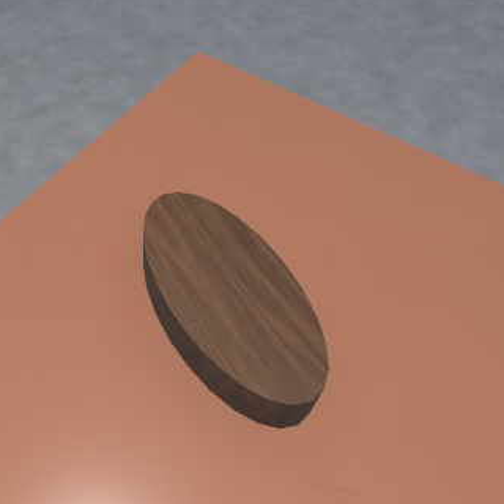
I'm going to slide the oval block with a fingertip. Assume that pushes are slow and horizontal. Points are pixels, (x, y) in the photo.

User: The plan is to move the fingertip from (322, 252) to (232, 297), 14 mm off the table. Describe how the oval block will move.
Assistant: It slides along with almost no turn.
